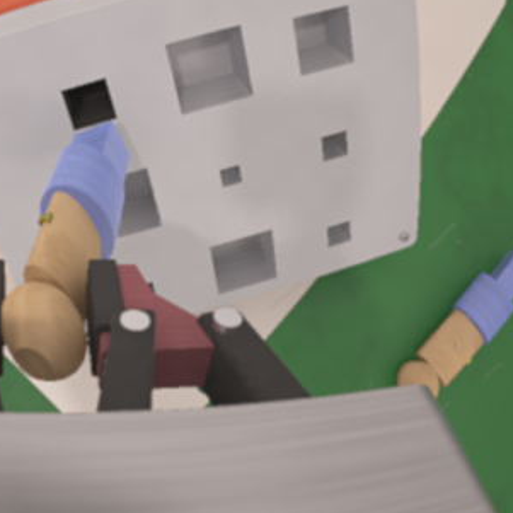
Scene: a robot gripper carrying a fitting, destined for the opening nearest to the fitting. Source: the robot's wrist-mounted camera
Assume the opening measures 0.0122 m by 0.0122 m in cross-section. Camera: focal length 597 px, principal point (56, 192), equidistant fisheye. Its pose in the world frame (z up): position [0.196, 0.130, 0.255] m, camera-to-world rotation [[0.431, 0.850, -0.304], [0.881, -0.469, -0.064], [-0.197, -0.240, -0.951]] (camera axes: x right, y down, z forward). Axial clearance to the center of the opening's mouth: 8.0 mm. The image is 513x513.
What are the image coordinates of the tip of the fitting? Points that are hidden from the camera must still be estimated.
(102, 144)
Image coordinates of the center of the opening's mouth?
(89, 104)
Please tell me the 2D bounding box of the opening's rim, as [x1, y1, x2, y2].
[60, 77, 117, 131]
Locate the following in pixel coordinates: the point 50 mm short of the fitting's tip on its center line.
(64, 267)
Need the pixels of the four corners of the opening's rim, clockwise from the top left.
(60, 90), (105, 77), (117, 118), (73, 131)
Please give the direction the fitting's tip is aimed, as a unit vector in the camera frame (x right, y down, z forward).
[0.21, -0.53, 0.82]
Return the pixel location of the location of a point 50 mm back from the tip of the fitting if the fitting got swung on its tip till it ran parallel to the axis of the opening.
(127, 262)
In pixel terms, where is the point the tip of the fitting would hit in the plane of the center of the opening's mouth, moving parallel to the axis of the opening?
(99, 131)
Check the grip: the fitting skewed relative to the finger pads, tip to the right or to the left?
right
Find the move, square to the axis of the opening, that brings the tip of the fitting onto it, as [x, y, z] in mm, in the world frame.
[-5.6, 0.7, 5.9]
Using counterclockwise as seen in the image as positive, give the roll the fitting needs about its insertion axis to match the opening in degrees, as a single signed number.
-10.9
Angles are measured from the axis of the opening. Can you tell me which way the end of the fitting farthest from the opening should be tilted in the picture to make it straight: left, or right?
Right
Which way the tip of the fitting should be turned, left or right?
It should be turned to the left.
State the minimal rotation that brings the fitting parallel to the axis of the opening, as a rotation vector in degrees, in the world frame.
[-9, 4, 10]
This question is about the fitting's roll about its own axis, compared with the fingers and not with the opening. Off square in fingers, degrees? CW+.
-29.8°
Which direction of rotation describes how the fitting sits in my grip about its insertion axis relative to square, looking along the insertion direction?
Counterclockwise
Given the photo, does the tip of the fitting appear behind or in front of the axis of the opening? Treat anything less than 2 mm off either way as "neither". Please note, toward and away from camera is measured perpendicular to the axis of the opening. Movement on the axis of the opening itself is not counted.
behind
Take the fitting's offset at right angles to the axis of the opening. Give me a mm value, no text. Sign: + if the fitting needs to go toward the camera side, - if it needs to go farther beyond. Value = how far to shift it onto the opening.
8.1
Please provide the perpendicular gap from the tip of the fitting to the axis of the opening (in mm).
8.2 mm
